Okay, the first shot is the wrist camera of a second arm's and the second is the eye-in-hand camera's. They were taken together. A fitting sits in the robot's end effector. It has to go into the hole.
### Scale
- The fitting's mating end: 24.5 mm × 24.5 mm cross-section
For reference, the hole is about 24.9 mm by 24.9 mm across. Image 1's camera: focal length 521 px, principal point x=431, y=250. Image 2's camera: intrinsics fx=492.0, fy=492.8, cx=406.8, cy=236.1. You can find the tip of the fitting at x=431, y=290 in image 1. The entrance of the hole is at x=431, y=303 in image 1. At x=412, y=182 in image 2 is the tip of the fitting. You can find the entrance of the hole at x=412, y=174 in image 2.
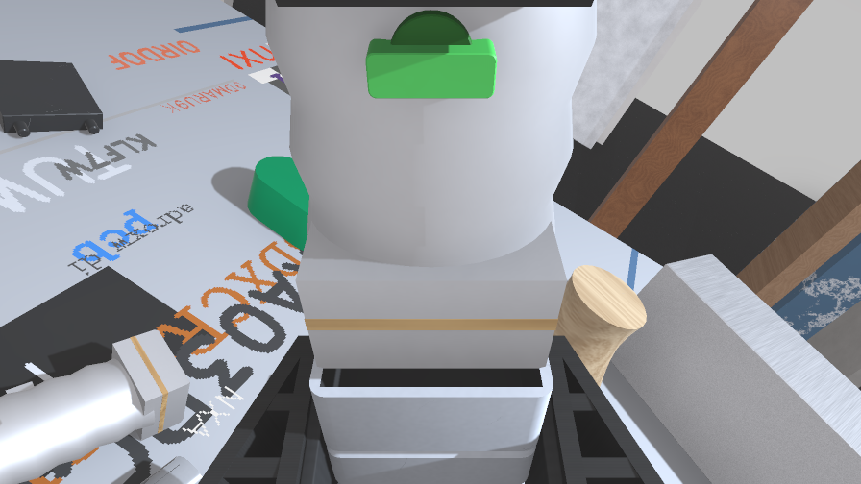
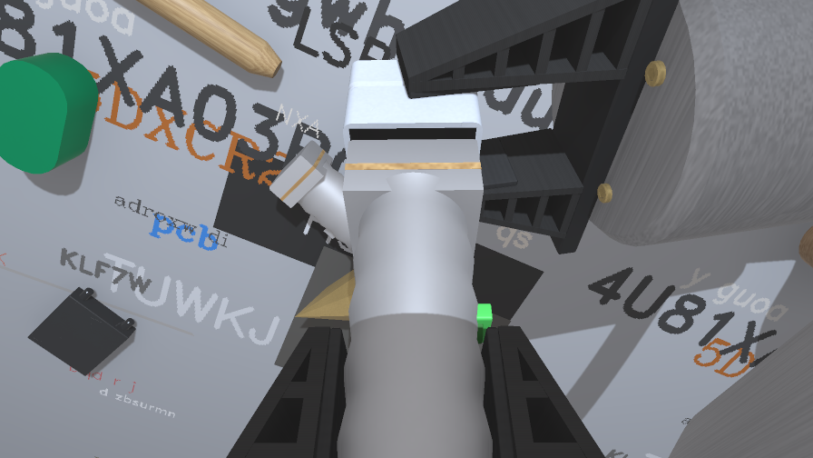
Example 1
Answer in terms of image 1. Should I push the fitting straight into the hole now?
Yes. It's lined up and straight, so slide it straight in.
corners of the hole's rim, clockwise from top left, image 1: x=346, y=240, x=516, y=240, x=542, y=387, x=319, y=387
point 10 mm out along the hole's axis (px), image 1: x=431, y=245
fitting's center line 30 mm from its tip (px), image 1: x=431, y=54
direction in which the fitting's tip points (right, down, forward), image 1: [0.00, 0.74, 0.67]
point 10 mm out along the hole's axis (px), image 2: x=413, y=209
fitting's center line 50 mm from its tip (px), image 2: x=414, y=423
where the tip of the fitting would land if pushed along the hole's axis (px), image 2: x=412, y=174
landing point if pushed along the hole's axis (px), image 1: x=431, y=303
